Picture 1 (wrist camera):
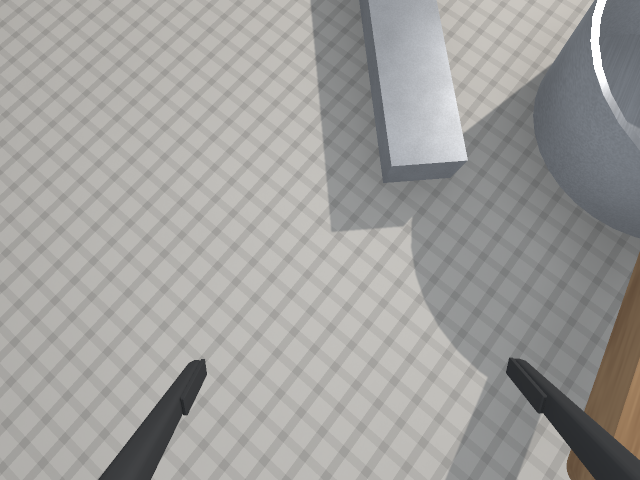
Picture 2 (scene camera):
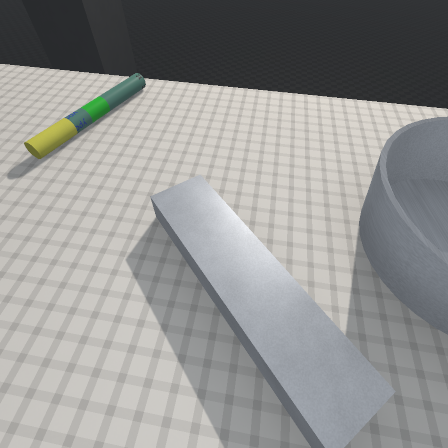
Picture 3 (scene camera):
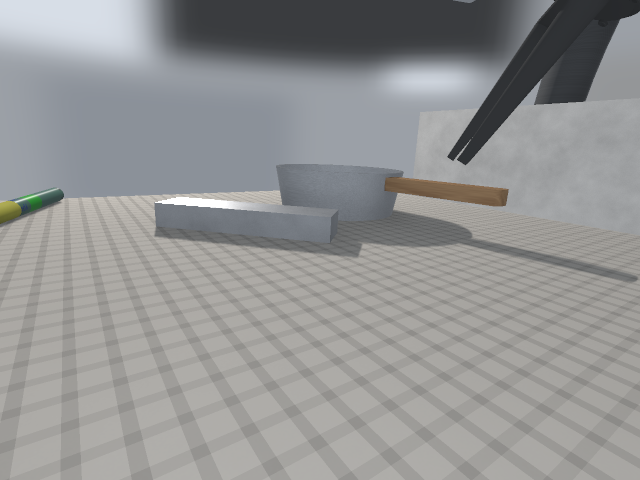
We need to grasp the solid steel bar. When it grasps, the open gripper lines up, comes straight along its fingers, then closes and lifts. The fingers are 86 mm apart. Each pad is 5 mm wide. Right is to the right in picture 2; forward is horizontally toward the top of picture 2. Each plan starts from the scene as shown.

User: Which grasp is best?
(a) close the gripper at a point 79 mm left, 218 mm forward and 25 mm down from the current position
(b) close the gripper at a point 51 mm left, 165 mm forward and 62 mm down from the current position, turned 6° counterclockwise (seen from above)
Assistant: (b)

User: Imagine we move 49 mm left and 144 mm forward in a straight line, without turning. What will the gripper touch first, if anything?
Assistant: Nothing

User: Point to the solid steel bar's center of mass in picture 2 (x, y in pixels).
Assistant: [244, 281]

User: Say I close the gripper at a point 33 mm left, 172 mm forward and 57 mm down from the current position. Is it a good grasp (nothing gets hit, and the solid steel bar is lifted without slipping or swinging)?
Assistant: Yes.

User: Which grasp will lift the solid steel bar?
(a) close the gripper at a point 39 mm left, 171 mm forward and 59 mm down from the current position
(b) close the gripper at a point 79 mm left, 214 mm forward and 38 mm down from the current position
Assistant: (a)

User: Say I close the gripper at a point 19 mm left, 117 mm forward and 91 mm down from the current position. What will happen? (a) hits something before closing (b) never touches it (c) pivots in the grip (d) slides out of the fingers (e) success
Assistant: a
